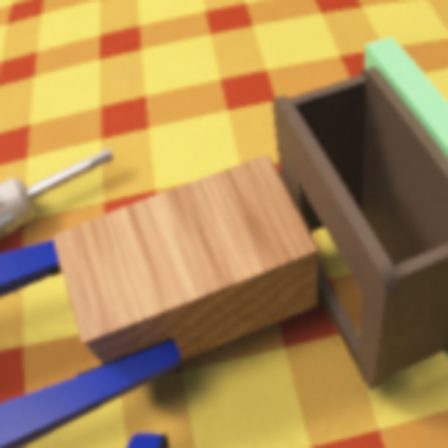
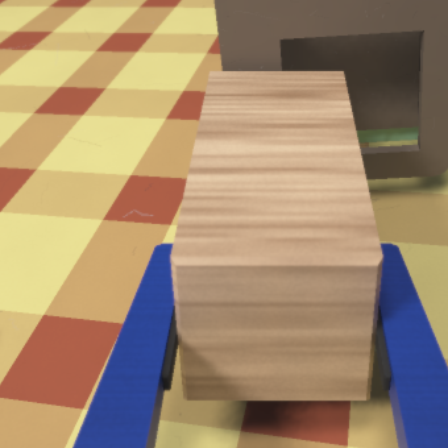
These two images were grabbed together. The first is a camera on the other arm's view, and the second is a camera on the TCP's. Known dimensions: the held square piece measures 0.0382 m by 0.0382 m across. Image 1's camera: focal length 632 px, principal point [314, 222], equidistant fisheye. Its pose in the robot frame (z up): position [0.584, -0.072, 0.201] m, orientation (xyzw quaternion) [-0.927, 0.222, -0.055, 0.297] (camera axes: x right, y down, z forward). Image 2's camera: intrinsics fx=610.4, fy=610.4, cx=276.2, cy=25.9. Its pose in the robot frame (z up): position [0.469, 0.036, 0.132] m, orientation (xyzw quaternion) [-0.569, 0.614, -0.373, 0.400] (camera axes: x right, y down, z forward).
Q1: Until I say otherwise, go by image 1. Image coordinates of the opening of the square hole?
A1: [329, 273]

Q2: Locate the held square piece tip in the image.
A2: [295, 231]

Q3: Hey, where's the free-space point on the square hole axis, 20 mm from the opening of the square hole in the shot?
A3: [267, 298]

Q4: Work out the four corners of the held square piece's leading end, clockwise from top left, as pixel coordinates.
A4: [270, 157], [318, 248], [318, 300], [276, 218]

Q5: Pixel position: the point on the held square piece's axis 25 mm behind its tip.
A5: [223, 259]

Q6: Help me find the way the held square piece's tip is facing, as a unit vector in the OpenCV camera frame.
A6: [0.91, -0.35, 0.22]

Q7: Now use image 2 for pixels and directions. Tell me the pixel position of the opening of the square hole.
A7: [352, 97]

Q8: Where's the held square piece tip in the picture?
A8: [276, 126]

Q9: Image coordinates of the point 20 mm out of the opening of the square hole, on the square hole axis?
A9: [361, 135]

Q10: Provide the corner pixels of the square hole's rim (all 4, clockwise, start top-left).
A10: [279, 39], [424, 30], [420, 150], [288, 158]

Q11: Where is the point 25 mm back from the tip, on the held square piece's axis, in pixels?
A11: [276, 178]

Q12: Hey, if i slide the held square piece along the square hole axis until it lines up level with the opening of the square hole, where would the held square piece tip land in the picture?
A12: [276, 123]

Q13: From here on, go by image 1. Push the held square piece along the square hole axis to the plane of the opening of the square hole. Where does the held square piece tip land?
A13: [299, 229]

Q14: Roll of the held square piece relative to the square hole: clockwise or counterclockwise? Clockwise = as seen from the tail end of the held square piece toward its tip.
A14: Clockwise

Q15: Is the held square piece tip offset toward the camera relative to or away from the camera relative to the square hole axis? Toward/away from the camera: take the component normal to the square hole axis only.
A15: Away

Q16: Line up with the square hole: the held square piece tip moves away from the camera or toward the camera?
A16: Toward

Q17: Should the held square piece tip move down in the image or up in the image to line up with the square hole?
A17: Down

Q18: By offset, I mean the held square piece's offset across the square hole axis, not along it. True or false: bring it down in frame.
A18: True

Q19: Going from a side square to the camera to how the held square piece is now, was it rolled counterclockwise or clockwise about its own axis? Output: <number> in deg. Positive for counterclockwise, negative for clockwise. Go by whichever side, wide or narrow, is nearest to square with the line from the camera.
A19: 29

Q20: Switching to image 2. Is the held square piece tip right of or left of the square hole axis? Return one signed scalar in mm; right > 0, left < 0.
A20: -23
